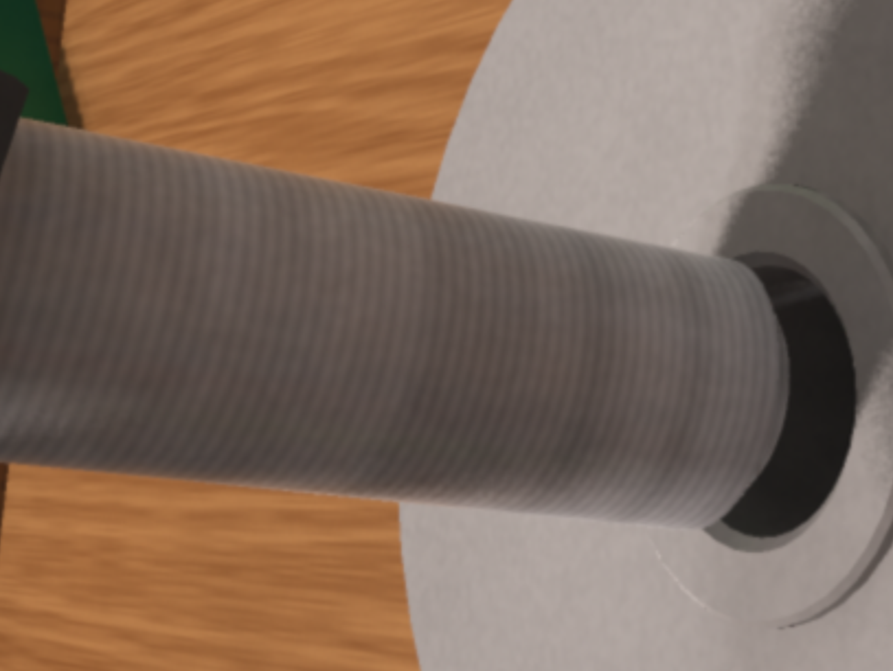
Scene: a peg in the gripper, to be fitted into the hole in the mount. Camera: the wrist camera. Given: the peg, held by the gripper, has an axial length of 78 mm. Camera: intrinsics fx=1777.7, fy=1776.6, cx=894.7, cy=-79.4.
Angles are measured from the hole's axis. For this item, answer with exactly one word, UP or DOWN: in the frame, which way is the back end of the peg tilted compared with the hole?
UP
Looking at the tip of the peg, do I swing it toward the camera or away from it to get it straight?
Away
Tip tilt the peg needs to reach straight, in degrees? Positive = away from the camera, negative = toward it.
+10°
